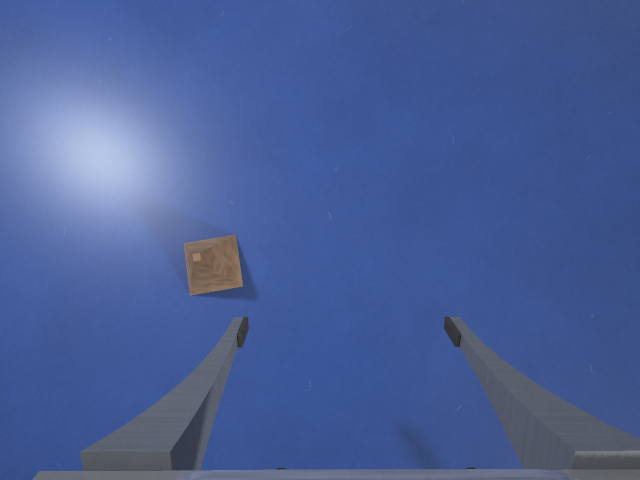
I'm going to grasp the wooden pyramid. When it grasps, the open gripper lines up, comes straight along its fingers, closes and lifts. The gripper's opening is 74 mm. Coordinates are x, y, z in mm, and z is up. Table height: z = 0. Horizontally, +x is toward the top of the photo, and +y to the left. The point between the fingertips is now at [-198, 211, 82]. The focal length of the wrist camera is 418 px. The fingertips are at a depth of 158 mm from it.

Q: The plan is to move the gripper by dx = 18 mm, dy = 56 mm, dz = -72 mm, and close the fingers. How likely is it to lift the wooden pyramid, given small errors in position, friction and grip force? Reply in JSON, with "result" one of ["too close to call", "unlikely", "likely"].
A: {"result": "unlikely"}

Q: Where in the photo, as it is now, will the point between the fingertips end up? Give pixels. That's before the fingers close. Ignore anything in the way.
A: [236, 286]

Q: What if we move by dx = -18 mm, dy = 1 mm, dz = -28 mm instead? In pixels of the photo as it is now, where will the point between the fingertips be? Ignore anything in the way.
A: [340, 363]

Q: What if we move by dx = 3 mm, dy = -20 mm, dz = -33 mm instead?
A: [385, 313]

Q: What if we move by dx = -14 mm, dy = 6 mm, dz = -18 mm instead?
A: [329, 355]

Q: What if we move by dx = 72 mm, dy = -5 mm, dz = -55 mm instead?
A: [348, 184]

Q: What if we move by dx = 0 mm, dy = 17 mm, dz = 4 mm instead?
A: [299, 322]

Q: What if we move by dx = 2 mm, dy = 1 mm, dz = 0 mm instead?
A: [344, 317]

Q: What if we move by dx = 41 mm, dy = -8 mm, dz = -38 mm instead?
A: [357, 235]

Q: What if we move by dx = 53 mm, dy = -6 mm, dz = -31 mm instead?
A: [353, 206]
